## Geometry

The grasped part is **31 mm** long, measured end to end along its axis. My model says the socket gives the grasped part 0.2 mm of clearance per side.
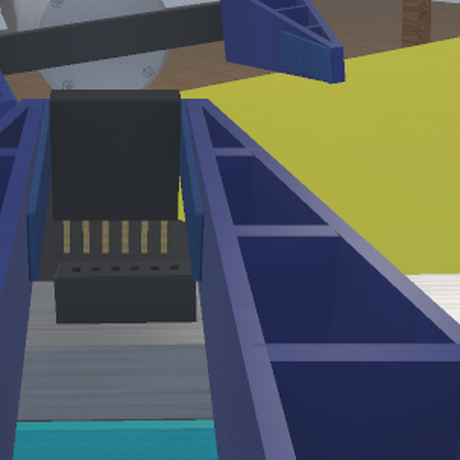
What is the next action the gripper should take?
Swing the grasped part's back end 2 deg left and 12 deg away from the camera, pivoting on its tip. Roll it 3 deg clockwise, as seen from its back end. Shift the grasped part 2 mm right and 3 mm towards the camera. Then push it straight in.
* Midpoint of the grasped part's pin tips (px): [115, 251]
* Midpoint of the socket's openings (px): [125, 268]
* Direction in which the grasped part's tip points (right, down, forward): [0.00, 0.93, 0.38]
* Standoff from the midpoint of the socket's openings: 2 mm
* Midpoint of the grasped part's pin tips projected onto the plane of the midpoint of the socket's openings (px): [115, 260]
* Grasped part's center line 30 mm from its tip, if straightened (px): [107, 89]
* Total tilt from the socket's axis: 13 deg
